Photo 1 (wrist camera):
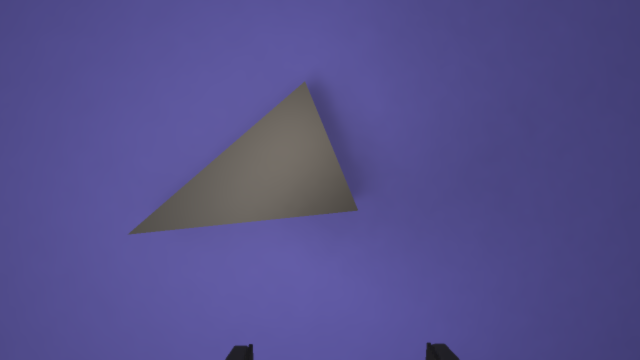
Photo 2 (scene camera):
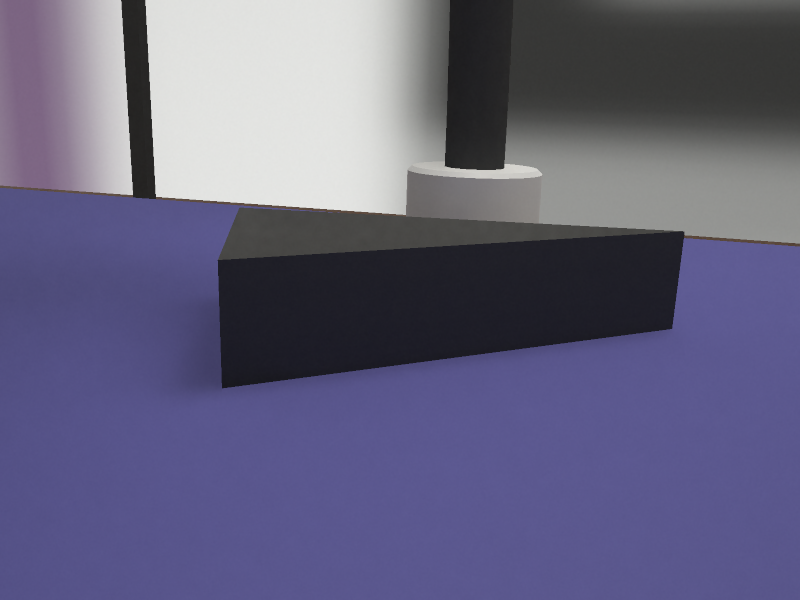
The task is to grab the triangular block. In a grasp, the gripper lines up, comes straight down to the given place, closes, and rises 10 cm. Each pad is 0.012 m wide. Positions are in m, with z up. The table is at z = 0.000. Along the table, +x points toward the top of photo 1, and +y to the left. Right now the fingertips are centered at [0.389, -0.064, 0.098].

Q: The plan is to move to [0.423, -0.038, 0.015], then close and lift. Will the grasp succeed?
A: No.

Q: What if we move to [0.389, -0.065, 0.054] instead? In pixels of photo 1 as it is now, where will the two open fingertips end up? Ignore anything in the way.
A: [272, 297] and [398, 296]
